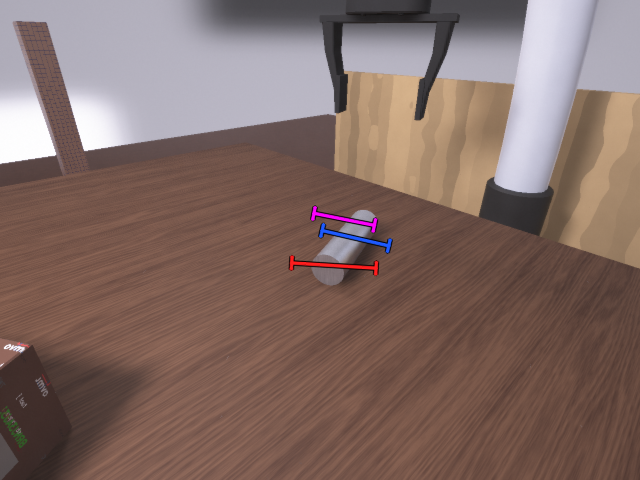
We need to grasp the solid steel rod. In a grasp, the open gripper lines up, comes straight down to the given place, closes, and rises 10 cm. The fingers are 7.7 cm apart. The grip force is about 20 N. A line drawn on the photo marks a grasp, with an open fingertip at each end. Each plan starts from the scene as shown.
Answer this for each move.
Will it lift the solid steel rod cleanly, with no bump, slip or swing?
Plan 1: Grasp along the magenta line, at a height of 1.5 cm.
No
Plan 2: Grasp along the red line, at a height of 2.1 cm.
No
